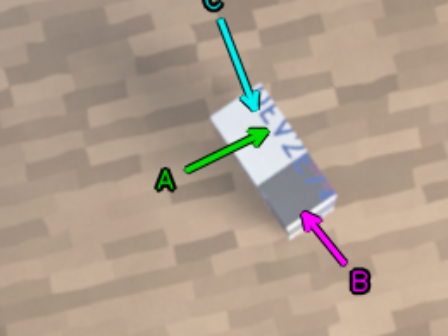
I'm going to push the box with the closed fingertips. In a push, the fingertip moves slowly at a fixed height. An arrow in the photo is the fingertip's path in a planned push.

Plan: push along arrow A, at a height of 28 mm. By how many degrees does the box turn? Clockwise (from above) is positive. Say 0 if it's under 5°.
43
